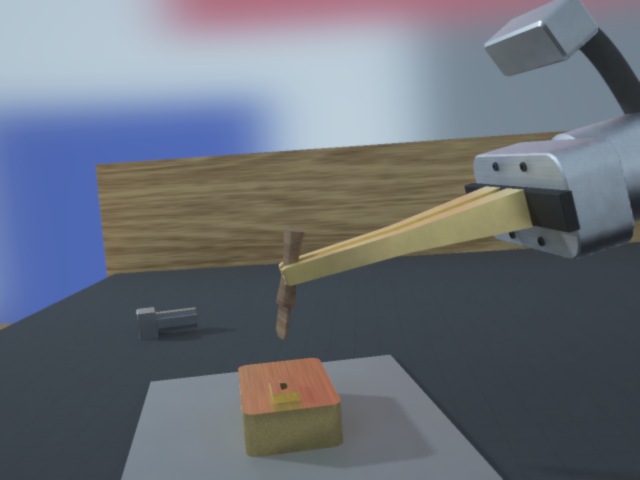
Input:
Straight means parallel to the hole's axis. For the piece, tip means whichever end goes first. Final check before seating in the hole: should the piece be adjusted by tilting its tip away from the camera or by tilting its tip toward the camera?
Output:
It should be adjusted by tilting its tip 4° toward the camera.
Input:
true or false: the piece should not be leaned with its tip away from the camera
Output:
true
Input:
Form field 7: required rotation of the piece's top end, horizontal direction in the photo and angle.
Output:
Left, 11°
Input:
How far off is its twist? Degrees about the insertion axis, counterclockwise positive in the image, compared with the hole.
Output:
+21
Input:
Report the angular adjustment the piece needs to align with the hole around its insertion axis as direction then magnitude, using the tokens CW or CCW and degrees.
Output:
CW 21
